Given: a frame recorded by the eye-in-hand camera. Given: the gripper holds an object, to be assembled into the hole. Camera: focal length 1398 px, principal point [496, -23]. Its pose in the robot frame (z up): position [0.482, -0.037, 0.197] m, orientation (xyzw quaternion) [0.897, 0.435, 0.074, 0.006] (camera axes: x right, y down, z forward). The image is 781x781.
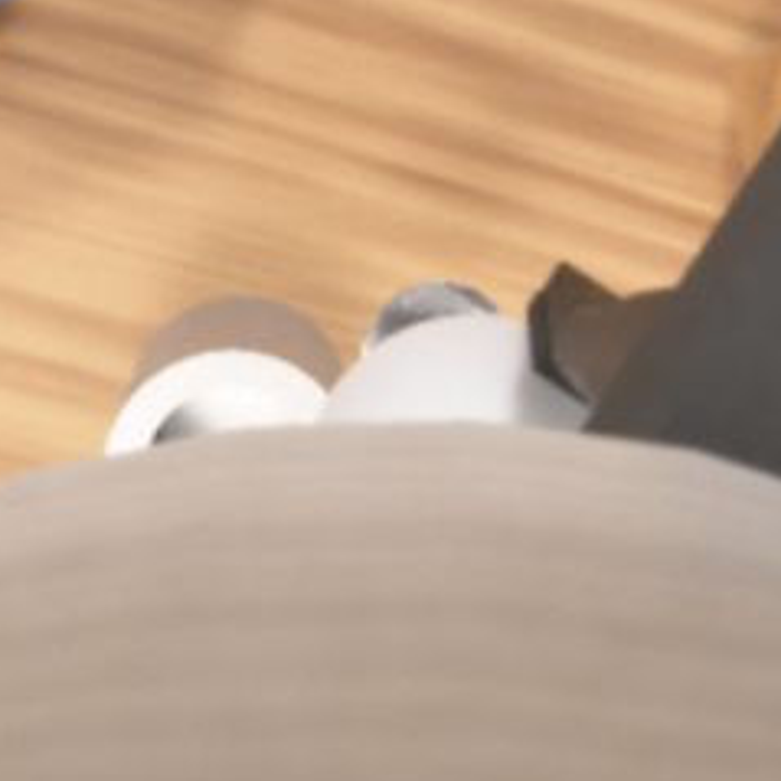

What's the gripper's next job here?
Shift the object 23 mm left and 12 mm farther from the camera. Then slide it straight in.

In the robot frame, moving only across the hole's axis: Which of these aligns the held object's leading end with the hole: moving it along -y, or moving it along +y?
-y

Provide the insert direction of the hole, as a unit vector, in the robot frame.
[0.00, 0.00, -1.00]

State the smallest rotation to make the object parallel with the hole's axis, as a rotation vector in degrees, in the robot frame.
[0, 0, 0]

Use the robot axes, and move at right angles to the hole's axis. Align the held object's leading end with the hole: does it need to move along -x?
Yes

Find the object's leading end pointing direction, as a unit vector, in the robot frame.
[0.00, 0.00, -1.00]
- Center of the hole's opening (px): [228, 470]
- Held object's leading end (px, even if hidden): [438, 352]
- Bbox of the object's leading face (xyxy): [367, 283, 508, 421]
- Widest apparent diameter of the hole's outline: 174 px
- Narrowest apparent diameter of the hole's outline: 163 px
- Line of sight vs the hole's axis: 24°
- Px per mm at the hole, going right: 9.4
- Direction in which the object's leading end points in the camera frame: [-0.13, -0.07, 0.99]
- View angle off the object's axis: 20°
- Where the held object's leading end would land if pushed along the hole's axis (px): [436, 346]
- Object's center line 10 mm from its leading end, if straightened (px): [446, 386]
